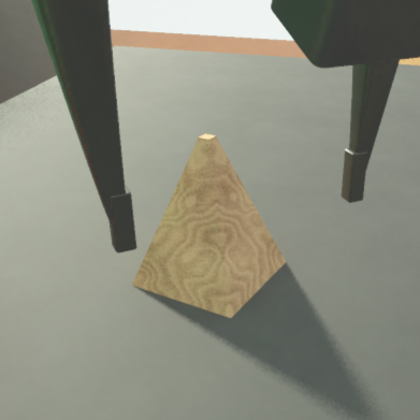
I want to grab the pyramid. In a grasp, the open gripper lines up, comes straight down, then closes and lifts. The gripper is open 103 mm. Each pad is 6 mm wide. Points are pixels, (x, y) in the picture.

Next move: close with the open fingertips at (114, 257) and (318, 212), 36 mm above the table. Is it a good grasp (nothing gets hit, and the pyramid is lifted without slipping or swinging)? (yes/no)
no
